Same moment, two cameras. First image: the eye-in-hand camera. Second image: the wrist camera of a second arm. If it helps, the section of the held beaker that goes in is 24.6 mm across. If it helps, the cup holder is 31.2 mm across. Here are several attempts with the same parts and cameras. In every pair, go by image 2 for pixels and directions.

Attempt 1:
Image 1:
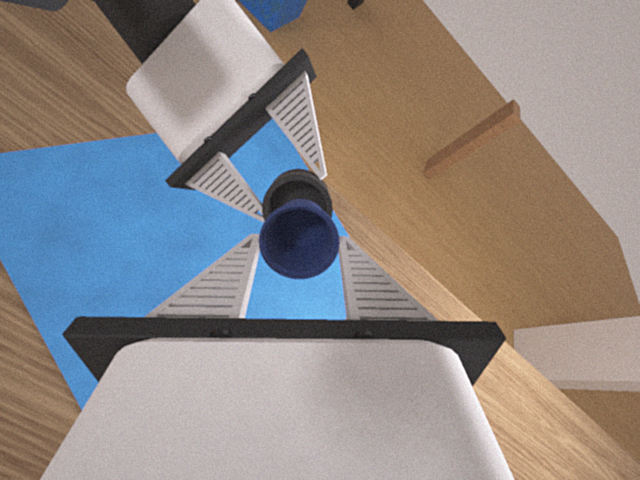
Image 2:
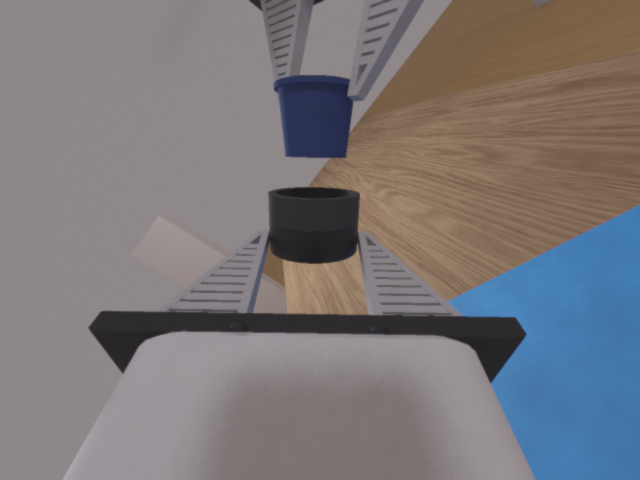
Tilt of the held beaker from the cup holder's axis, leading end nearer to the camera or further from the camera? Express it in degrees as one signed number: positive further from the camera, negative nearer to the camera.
0

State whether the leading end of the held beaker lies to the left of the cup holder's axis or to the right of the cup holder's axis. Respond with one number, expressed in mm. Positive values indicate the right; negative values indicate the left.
0.5

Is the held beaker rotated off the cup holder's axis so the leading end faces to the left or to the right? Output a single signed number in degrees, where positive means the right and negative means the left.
0

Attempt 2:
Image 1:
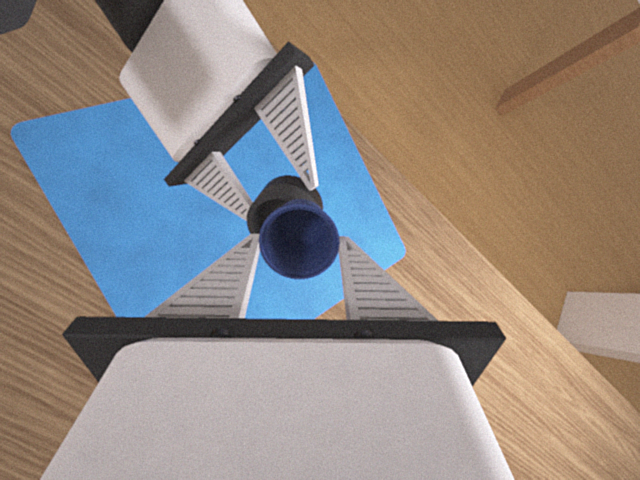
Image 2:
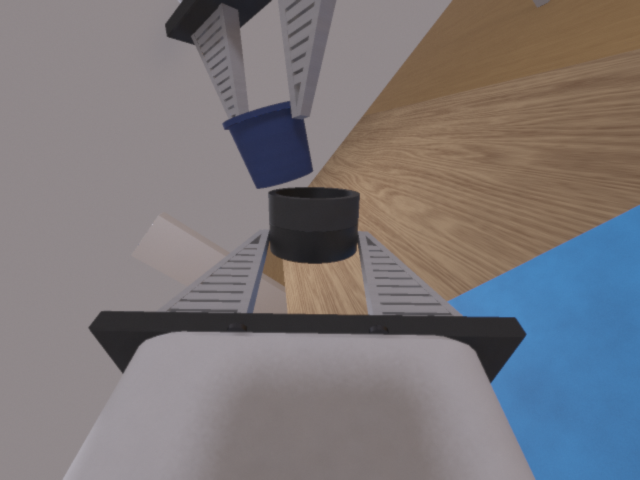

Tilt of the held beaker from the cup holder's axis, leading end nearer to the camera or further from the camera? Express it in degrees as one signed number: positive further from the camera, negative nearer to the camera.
3

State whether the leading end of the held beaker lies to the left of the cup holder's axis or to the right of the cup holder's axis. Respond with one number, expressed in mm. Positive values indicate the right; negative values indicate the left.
-12.1

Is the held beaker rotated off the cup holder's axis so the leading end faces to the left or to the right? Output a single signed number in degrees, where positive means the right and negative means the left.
17
